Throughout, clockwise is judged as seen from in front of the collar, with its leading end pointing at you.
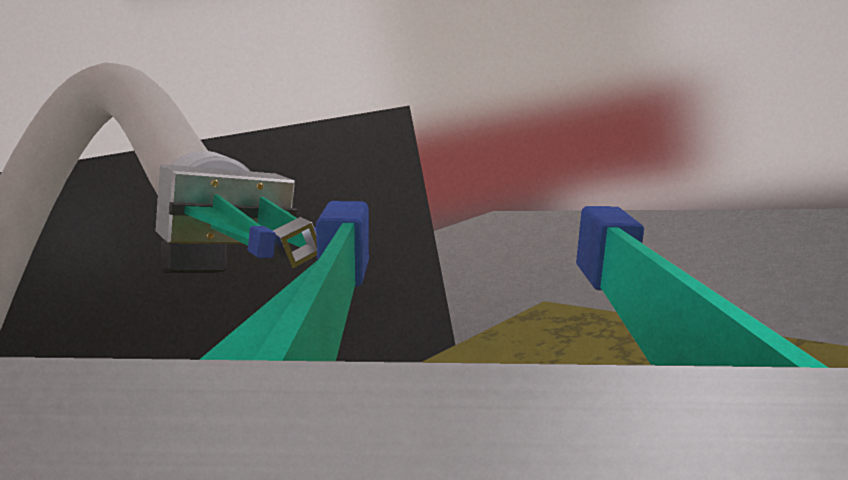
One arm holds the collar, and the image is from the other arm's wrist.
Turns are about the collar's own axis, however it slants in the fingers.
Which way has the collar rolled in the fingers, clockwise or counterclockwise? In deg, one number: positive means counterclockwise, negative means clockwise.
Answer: 28
